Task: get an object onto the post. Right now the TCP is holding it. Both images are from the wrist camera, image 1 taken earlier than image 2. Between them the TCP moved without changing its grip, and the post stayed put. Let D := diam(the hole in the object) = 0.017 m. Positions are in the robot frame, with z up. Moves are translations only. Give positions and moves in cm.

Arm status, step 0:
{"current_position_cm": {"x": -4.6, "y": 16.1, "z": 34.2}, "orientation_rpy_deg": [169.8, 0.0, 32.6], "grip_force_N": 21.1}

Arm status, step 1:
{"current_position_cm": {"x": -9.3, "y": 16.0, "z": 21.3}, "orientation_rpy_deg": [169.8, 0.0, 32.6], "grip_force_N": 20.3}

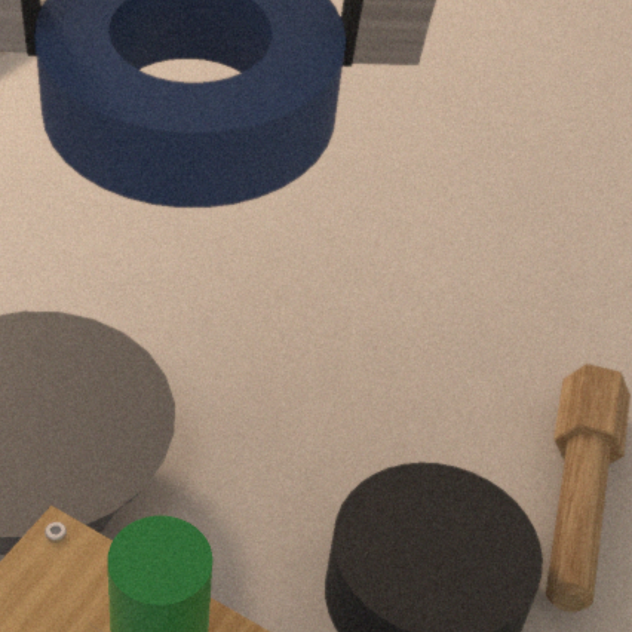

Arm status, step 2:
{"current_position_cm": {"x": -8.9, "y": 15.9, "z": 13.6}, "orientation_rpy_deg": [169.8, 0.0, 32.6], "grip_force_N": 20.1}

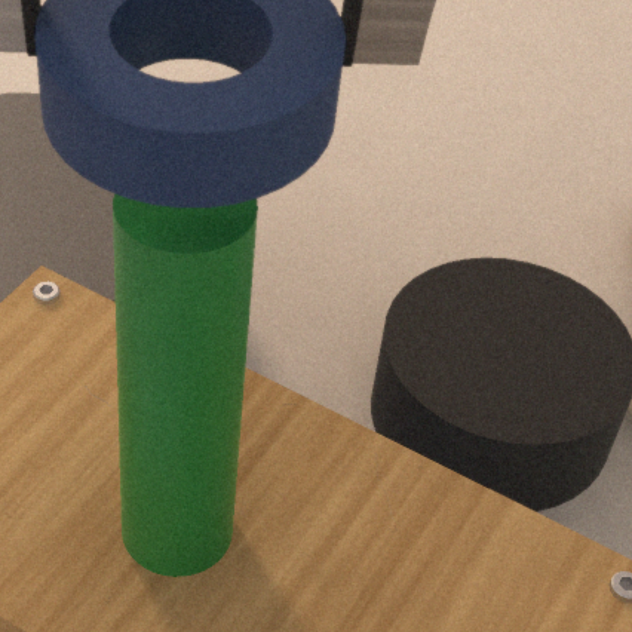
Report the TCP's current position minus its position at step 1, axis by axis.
{"x": 0.4, "y": -0.1, "z": -7.7}
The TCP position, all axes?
{"x": -8.9, "y": 15.9, "z": 13.6}
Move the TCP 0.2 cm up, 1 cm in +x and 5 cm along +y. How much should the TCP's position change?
{"x": 1.0, "y": 5.0, "z": 0.2}
